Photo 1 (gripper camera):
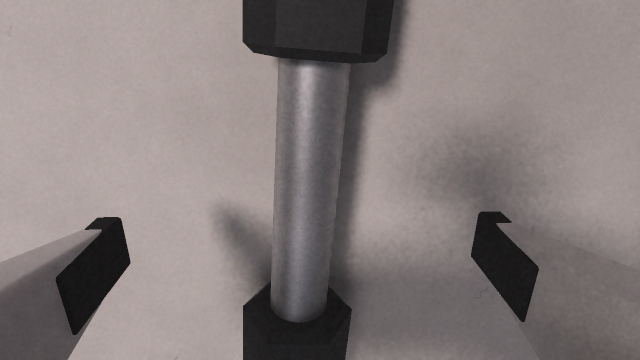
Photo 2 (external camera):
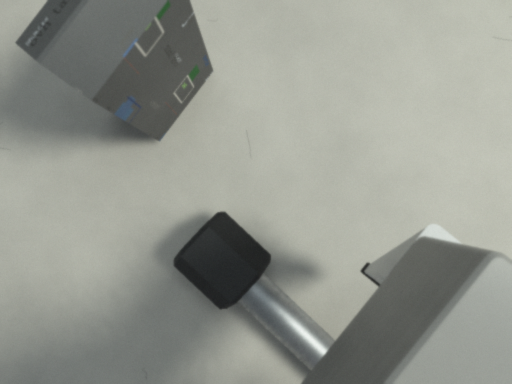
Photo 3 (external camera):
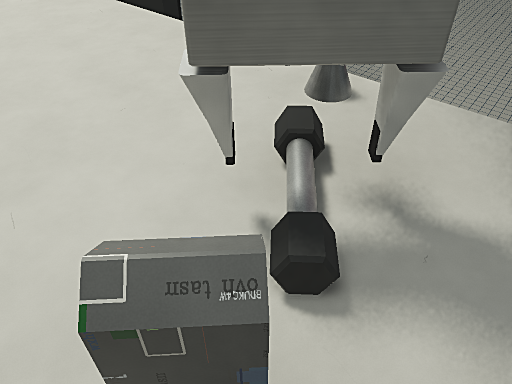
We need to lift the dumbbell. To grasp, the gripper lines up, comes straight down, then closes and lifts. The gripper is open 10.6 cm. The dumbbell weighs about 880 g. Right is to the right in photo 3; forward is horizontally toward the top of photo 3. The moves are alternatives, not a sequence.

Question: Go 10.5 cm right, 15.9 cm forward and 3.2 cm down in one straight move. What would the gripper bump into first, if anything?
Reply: The dumbbell

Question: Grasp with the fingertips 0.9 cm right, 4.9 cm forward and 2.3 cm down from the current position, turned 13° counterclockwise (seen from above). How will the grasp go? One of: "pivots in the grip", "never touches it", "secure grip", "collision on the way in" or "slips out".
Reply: slips out

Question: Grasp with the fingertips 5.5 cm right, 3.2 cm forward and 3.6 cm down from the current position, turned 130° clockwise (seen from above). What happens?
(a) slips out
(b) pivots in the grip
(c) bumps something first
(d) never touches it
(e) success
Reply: c

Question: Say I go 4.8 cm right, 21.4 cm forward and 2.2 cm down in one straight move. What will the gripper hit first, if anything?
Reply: Nothing

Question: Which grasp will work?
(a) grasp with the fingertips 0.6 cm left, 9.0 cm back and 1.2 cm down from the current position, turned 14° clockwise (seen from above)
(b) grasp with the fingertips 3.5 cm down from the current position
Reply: (b)

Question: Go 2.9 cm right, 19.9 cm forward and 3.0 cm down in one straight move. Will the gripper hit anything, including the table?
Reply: No.
